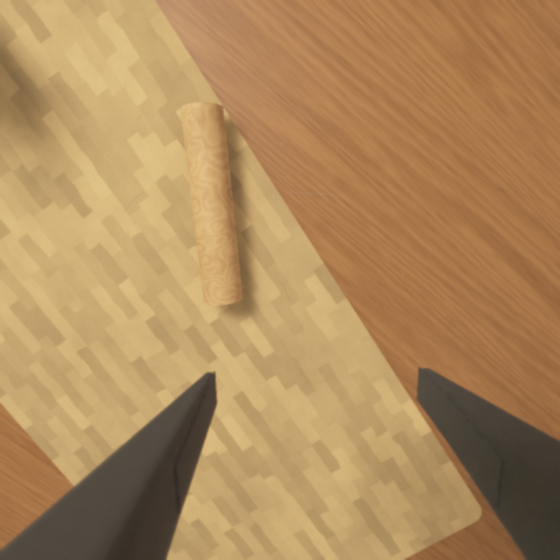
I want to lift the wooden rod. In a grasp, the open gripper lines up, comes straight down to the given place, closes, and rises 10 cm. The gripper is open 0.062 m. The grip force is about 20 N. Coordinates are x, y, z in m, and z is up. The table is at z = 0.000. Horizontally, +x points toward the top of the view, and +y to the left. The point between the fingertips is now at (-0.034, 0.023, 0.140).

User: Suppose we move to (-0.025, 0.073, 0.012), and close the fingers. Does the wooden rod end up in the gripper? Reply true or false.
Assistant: true

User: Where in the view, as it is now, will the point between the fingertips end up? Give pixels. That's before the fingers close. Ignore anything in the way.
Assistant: (221, 278)
